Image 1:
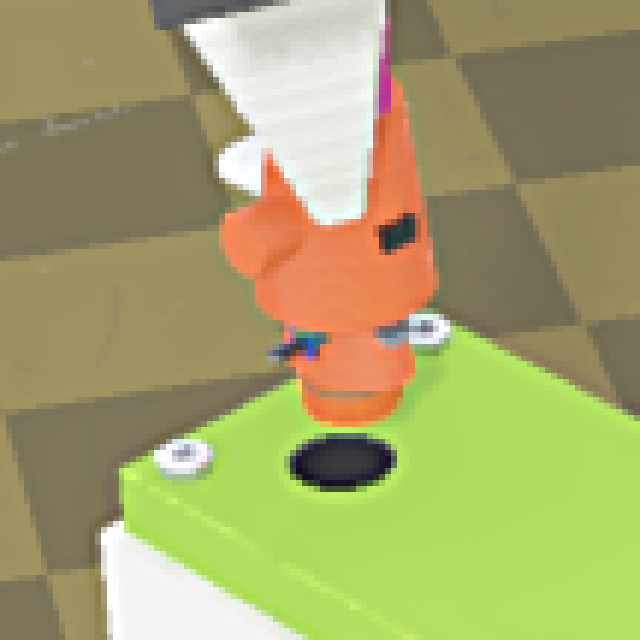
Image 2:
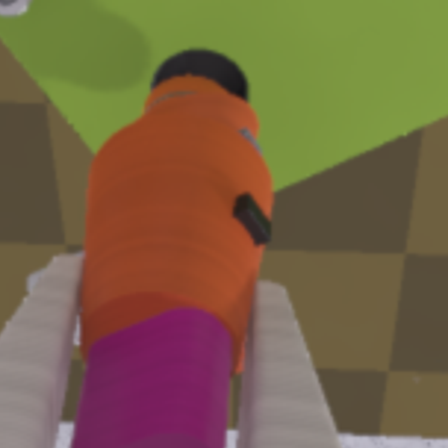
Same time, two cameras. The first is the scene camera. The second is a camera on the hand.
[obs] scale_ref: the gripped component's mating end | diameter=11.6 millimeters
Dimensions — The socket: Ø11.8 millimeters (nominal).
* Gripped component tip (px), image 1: (351, 401)
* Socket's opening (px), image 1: (342, 461)
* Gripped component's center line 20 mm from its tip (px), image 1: (343, 250)
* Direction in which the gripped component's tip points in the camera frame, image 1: [0.07, 0.80, 0.59]
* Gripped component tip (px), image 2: (190, 114)
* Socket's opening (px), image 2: (199, 92)
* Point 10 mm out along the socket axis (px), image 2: (194, 136)
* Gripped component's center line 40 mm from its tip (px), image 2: (158, 353)
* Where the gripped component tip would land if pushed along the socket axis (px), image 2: (194, 81)
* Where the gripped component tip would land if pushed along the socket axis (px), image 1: (355, 456)
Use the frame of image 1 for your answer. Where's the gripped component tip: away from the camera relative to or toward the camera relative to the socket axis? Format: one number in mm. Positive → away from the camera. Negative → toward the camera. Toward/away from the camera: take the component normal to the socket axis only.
1
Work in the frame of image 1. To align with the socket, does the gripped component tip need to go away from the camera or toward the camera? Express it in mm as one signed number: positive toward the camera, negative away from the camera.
1
